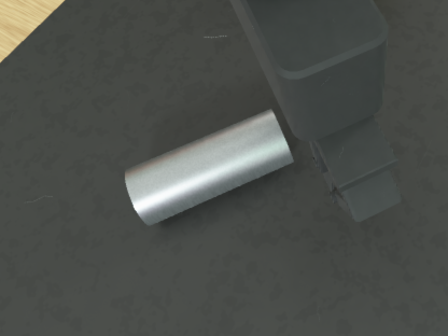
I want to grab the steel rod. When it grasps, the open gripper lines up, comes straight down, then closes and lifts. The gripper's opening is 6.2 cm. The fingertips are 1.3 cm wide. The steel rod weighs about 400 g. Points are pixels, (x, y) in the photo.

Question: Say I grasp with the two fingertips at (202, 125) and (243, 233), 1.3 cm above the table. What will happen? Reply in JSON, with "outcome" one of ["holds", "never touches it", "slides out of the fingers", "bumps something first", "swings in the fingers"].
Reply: {"outcome": "holds"}
